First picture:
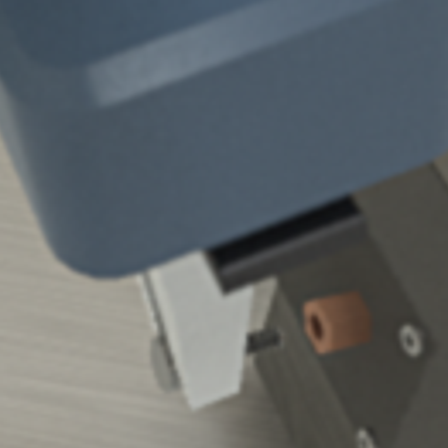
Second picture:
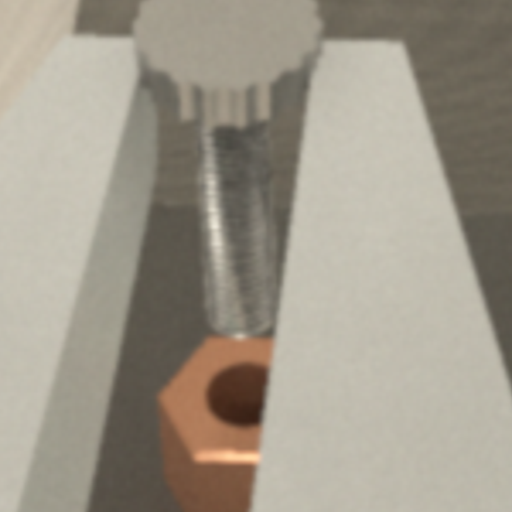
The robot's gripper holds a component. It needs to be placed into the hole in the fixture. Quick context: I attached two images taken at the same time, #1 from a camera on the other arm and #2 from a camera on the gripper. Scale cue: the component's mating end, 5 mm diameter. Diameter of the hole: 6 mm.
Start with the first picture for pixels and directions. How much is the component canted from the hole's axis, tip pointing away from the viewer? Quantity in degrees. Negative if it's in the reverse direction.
0
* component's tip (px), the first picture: (278, 336)
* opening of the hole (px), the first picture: (316, 327)
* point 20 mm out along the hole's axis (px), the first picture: (233, 347)
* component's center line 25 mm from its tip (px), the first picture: (173, 362)
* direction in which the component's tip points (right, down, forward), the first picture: [0.94, -0.17, 0.29]
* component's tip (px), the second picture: (242, 313)
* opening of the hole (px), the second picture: (246, 394)
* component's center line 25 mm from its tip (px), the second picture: (229, 58)
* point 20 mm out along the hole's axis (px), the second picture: (236, 210)
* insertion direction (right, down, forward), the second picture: [-0.02, 0.75, 0.66]
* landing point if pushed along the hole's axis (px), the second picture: (246, 394)
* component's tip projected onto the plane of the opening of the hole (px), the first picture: (316, 327)
